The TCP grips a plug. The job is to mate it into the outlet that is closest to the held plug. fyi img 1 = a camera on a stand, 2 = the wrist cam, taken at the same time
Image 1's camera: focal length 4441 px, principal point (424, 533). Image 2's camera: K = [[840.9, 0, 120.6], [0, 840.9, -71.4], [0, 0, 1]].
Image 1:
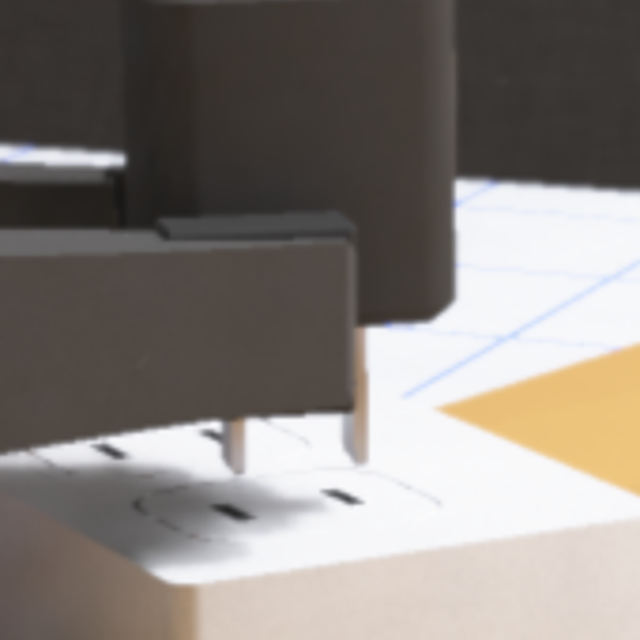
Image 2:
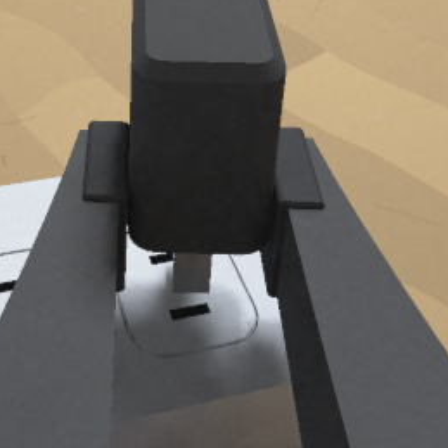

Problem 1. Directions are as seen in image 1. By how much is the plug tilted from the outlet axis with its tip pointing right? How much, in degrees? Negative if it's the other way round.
1
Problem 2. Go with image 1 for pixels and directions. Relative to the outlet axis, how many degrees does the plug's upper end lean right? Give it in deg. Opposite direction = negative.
-1
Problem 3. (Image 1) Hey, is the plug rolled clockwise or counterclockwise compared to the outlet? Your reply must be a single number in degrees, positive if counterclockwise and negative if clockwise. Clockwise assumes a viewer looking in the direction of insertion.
-16
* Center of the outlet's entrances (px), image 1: (288, 504)
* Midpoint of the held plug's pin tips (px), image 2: (188, 262)
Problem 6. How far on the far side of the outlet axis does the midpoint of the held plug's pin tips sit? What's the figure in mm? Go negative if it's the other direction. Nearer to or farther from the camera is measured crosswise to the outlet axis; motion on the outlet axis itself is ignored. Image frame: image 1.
-1.4
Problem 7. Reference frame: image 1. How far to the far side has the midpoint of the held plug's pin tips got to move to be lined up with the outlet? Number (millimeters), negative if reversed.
1.4
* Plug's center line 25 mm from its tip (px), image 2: (195, 150)
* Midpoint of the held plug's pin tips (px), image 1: (294, 464)
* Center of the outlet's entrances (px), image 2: (178, 283)
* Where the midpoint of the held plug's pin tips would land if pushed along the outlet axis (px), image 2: (187, 281)
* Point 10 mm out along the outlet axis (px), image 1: (286, 410)
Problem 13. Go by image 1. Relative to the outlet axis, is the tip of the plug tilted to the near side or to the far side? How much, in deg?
0 degrees
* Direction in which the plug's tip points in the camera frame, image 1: [0.01, 0.97, 0.26]
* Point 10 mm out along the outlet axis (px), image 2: (181, 241)
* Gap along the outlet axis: 4.6 mm
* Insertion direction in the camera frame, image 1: [0.00, 0.96, 0.26]
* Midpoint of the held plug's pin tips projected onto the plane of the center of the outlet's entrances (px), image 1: (295, 508)
